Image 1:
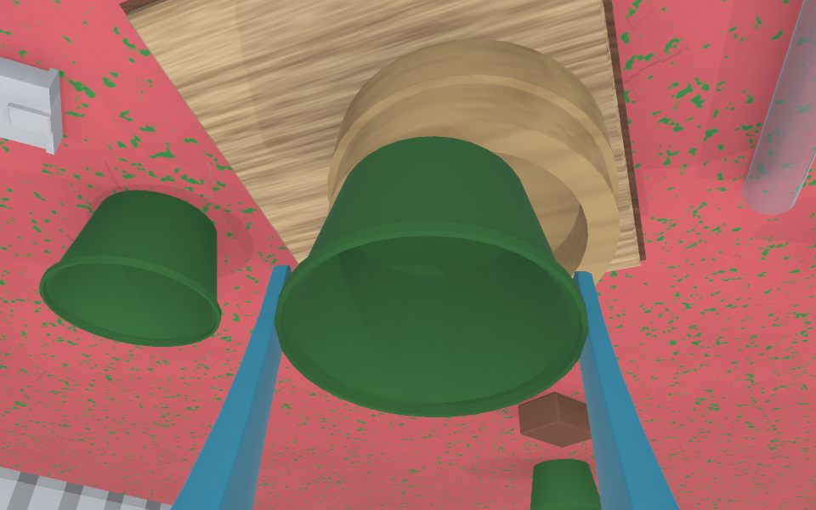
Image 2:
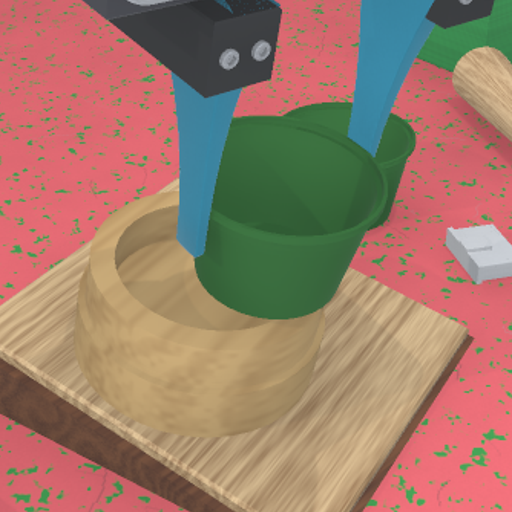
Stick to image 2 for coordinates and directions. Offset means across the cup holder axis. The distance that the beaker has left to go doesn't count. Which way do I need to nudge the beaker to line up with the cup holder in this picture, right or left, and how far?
Left, 16 mm
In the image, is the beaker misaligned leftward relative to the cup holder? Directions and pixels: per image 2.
No
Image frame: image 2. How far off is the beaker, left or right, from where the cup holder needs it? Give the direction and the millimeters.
16 mm right
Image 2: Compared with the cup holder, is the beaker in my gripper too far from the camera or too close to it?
It's too close to the camera.
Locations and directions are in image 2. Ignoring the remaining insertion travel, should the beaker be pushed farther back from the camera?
Yes.
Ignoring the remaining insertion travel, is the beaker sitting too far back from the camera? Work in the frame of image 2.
No.
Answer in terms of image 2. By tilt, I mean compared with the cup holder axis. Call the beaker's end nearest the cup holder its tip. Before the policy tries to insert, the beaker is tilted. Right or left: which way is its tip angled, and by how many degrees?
Right, 2 degrees
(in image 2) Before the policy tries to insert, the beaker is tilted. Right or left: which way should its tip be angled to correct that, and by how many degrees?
Left, 2 degrees
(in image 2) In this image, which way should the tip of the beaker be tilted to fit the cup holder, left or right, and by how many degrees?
Left, 2 degrees
